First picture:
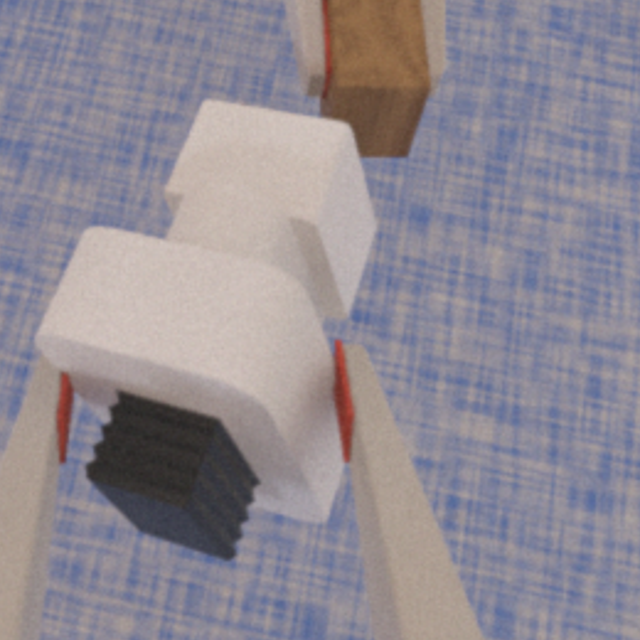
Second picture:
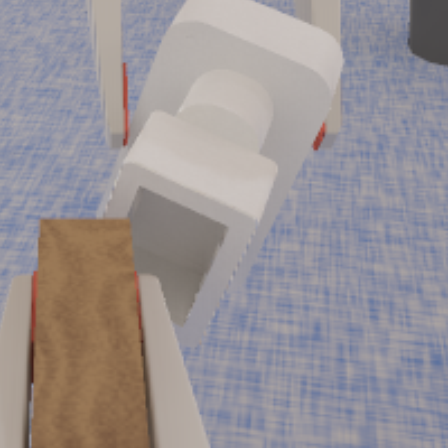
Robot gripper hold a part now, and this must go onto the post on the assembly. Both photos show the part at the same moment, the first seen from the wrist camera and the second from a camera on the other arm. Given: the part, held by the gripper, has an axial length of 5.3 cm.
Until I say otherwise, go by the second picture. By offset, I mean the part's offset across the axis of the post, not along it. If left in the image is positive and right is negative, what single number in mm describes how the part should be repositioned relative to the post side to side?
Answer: +12 mm
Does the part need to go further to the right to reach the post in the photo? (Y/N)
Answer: N
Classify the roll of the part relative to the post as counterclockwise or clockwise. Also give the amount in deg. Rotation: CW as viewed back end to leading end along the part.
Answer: 16° counterclockwise
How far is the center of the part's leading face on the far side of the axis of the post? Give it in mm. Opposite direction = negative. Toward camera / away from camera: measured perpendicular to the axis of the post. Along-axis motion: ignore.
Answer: 3
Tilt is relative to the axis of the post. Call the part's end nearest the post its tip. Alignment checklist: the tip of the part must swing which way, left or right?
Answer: right
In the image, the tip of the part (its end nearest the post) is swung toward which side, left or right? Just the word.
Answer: left
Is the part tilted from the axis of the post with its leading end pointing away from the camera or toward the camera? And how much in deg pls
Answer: 2° toward
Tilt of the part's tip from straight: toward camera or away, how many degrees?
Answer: Toward, 2°
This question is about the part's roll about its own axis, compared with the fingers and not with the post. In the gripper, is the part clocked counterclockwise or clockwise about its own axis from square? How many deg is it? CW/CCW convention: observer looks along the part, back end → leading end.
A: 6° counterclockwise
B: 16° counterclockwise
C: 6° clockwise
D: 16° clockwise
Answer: B
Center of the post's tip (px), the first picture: (374, 123)
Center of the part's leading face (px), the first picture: (293, 166)
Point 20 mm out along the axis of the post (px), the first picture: (386, 248)
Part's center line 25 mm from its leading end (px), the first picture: (236, 319)
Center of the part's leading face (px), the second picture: (161, 258)
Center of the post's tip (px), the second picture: (84, 273)
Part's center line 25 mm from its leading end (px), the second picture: (201, 172)
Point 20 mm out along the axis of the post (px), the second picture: (82, 193)
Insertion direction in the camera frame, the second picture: [0.00, 0.47, -0.88]
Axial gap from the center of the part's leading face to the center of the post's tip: 6 mm
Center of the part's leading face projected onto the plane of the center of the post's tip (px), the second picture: (164, 284)
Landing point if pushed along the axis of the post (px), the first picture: (291, 130)
